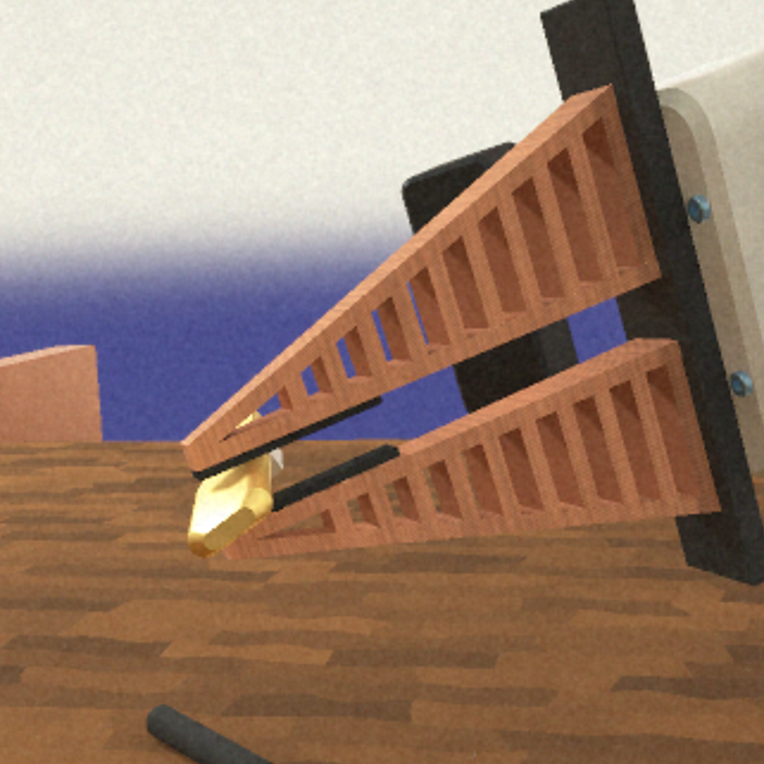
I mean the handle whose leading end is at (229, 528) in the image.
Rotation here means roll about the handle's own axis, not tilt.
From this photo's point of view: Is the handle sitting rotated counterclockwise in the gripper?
Yes
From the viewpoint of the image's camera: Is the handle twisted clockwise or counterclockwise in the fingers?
Counterclockwise
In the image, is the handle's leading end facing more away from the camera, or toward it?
Toward
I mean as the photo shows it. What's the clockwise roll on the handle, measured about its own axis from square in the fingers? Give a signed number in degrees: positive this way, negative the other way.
-16.6
